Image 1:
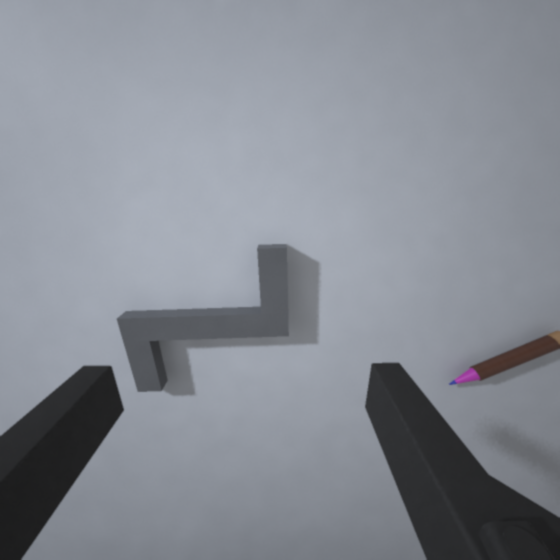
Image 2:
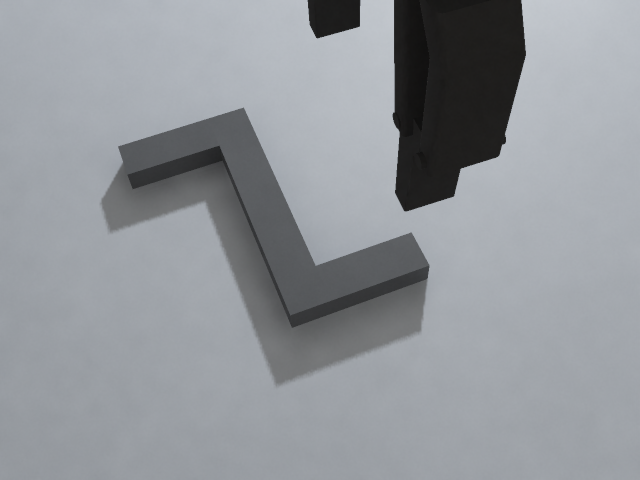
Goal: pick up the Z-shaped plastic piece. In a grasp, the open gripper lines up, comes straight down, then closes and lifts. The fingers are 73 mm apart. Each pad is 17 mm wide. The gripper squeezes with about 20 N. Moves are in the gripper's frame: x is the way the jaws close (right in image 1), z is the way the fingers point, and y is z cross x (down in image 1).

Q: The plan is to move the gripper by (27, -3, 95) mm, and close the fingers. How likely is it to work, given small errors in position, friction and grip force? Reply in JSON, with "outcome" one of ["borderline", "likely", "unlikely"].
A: {"outcome": "borderline"}

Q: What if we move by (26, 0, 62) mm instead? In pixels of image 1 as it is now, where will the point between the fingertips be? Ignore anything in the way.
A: (307, 298)

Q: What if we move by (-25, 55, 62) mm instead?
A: (220, 383)

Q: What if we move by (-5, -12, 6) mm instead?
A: (226, 343)
